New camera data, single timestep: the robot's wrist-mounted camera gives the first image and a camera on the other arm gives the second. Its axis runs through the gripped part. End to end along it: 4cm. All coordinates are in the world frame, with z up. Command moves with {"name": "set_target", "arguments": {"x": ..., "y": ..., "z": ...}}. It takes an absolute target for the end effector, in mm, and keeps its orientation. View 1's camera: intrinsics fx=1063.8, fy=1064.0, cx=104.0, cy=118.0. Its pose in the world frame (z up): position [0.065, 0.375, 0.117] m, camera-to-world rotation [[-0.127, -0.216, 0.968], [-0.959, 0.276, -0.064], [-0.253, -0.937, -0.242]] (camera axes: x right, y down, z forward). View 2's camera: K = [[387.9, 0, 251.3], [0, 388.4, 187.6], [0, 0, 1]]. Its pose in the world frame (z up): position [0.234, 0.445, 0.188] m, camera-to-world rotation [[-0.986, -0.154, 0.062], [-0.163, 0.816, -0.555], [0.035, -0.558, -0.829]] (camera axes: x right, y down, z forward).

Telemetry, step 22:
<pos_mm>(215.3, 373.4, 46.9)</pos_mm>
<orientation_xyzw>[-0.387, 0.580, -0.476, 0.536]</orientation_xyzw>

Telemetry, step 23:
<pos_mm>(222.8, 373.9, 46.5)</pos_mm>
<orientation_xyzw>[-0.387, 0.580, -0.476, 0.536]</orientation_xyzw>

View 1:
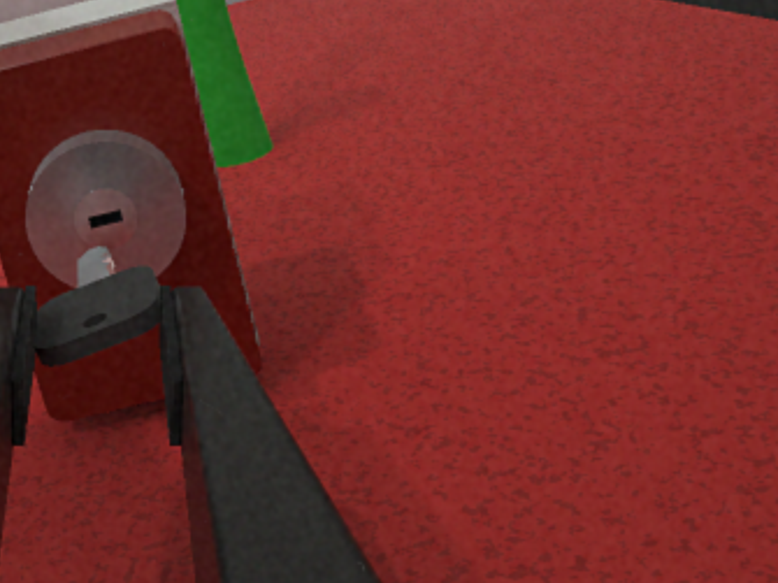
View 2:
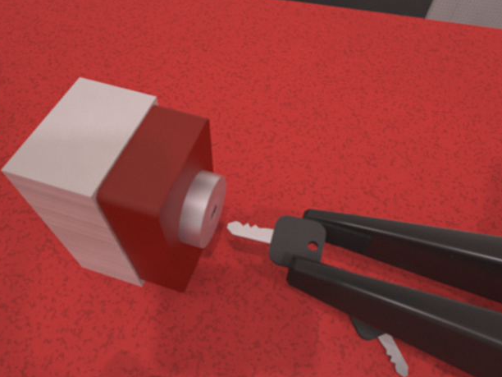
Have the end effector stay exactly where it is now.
{"name": "set_target", "arguments": {"x": 222.8, "y": 373.9, "z": 46.5}}
